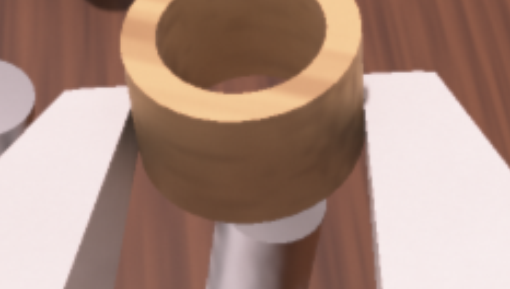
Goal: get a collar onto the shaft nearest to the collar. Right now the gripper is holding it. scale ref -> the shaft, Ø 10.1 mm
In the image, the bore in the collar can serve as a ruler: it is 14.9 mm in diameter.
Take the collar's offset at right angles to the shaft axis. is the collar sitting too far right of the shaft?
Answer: no
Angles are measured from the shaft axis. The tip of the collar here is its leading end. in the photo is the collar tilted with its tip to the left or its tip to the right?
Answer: right
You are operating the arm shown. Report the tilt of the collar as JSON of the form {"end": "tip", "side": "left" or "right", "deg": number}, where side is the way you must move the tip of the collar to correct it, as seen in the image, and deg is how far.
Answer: {"end": "tip", "side": "left", "deg": 10}
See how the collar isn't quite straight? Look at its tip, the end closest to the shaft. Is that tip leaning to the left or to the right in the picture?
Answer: Right
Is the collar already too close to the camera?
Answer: No
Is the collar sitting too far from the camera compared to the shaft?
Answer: Yes
